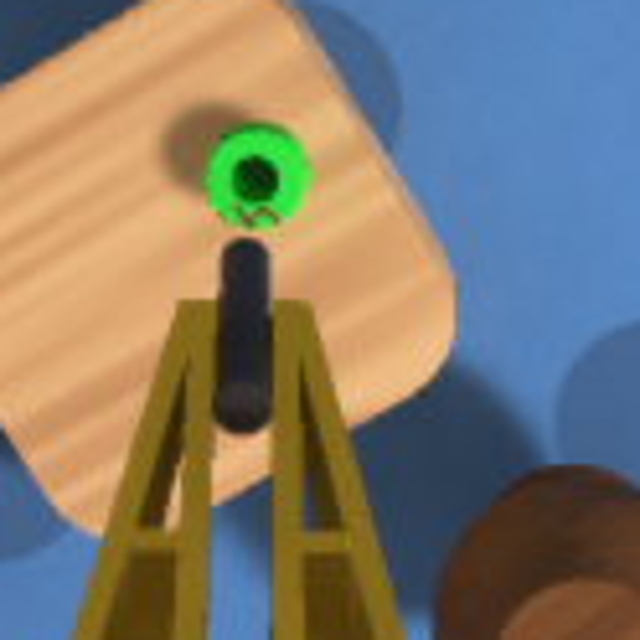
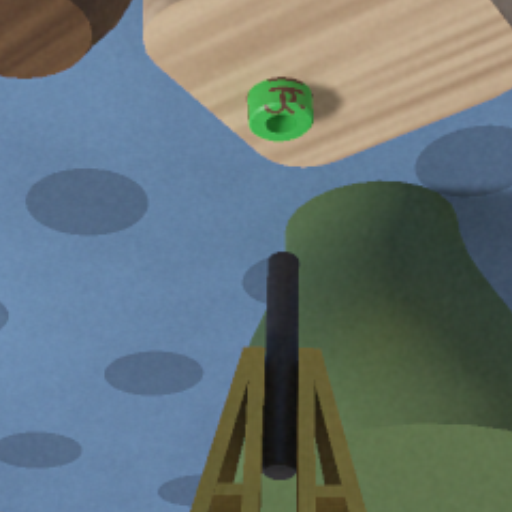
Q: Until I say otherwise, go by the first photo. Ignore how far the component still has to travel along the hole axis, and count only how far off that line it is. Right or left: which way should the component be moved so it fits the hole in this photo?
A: left

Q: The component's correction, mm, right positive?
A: -1 mm

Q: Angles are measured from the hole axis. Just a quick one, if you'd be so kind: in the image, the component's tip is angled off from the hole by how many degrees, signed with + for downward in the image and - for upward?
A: -7°

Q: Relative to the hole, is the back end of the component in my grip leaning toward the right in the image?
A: Yes

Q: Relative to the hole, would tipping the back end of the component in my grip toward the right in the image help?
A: No

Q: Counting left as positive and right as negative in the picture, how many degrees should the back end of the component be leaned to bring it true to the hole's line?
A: 4°

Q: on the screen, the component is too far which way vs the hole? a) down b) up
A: a

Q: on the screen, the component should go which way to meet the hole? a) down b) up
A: b
